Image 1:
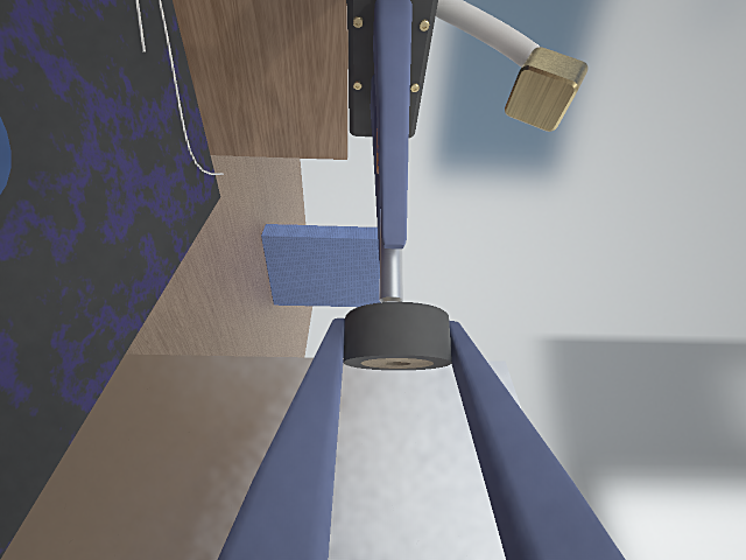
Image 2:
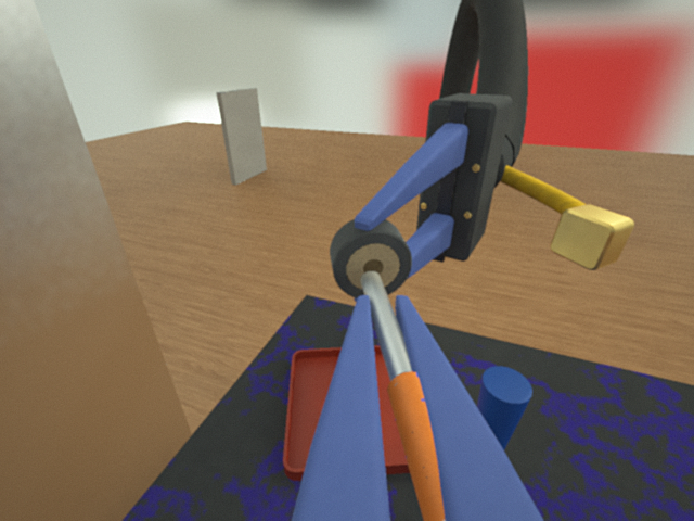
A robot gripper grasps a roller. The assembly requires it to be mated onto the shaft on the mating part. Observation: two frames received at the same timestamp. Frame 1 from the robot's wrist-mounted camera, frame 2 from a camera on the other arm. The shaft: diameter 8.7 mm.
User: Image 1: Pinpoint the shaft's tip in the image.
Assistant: [391, 303]
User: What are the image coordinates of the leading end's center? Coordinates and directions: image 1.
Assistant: [396, 316]
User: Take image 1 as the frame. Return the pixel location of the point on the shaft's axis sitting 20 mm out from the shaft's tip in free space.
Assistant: [391, 358]
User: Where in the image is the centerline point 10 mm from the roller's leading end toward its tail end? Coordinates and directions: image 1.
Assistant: [396, 344]
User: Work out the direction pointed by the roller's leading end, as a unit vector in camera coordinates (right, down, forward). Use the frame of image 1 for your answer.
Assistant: [0.01, -0.93, 0.36]
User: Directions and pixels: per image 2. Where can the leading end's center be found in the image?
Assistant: [373, 268]
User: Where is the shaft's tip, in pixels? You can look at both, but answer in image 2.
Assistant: [369, 278]
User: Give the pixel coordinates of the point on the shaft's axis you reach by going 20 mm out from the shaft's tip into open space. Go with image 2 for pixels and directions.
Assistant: [362, 255]
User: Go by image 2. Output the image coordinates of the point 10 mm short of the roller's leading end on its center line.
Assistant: [369, 257]
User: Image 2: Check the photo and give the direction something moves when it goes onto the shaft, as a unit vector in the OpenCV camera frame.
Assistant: [0.13, 0.49, -0.86]
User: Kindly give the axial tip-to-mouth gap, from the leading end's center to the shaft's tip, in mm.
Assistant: 5.4
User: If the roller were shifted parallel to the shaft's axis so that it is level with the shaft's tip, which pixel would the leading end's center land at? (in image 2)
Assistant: [375, 274]
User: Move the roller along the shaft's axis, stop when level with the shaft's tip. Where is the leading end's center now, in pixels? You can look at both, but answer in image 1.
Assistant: [396, 301]
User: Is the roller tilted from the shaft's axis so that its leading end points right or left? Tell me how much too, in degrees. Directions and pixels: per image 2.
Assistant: 0°
